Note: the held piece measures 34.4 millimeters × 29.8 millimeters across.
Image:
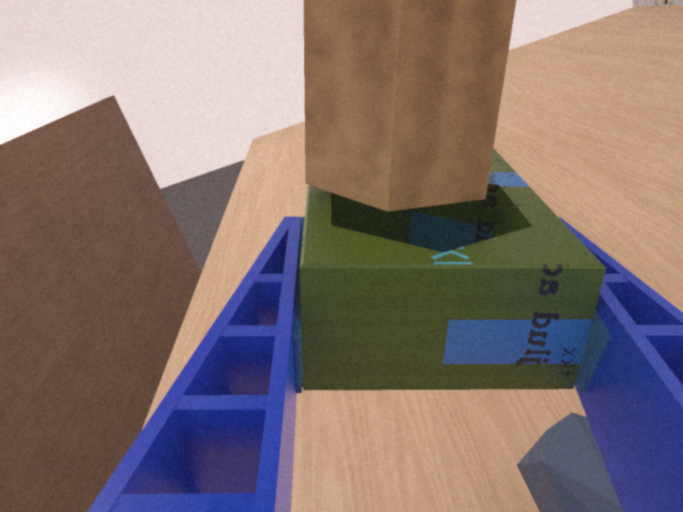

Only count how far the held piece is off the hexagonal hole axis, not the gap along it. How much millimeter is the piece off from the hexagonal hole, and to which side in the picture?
5 mm to the left
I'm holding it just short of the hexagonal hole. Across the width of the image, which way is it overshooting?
To the left.
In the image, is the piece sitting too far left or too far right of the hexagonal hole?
Left
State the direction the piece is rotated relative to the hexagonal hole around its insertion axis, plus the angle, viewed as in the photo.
clockwise, 11°
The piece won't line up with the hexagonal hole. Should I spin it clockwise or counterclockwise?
Spin it 11° counterclockwise.
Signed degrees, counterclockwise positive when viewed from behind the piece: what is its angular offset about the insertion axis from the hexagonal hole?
-11
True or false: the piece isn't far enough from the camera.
False
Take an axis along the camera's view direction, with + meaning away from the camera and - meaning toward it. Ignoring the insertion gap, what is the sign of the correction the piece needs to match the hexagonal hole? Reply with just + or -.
-
